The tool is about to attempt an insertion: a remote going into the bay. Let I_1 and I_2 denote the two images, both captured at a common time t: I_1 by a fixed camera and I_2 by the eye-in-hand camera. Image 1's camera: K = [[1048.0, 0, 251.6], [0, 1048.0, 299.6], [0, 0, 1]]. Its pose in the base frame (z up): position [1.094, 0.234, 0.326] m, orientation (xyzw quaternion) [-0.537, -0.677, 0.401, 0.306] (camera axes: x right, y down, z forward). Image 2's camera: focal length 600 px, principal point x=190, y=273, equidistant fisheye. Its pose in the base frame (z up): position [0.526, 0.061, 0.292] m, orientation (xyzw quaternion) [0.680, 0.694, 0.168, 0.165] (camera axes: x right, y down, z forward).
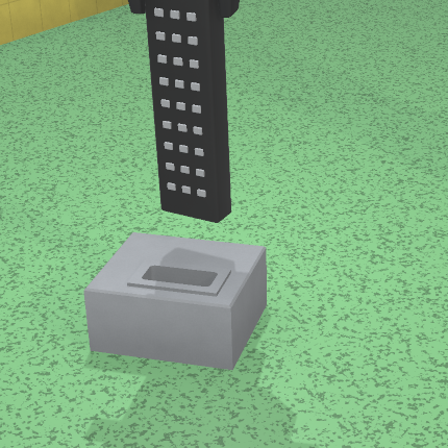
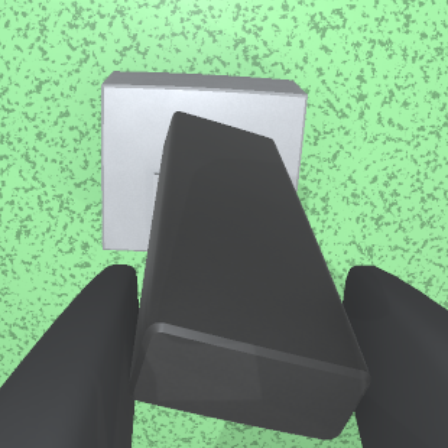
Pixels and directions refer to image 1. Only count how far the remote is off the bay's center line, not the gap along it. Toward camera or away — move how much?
32 mm toward the camera.
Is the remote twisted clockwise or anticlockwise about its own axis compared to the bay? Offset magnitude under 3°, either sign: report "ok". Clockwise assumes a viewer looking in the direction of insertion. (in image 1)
clockwise
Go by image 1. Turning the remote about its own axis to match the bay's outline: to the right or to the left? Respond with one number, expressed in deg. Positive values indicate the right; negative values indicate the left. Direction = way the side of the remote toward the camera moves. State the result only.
13.9
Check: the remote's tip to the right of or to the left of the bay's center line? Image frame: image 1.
right
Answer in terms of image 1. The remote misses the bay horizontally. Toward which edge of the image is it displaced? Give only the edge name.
right
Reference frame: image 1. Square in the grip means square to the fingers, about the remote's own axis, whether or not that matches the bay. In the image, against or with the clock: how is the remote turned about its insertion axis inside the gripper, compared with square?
with the clock
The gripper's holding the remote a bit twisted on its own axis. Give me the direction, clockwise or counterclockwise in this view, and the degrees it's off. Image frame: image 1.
Clockwise, 16.6°
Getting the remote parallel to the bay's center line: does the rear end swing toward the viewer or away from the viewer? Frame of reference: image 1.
away
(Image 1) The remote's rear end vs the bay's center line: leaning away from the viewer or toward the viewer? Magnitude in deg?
1.6° toward
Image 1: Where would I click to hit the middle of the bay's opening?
x=179, y=275
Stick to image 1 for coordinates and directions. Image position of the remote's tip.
x=196, y=211
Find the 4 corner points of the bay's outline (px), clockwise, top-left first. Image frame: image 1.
x=151, y=264, x=218, y=272, x=209, y=287, x=140, y=279
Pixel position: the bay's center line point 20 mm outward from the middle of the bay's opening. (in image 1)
x=177, y=242
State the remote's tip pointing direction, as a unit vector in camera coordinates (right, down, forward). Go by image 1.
[0.03, 0.86, 0.52]
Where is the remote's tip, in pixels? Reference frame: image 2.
x=219, y=144
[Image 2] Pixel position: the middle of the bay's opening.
x=212, y=209
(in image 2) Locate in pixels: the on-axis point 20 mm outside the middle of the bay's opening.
x=214, y=227
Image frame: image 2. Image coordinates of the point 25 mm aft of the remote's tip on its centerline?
x=222, y=166
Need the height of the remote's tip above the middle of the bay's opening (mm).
23
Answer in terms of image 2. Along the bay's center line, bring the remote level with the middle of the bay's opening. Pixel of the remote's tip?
x=216, y=129
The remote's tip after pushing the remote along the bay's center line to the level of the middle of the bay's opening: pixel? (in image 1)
x=197, y=248
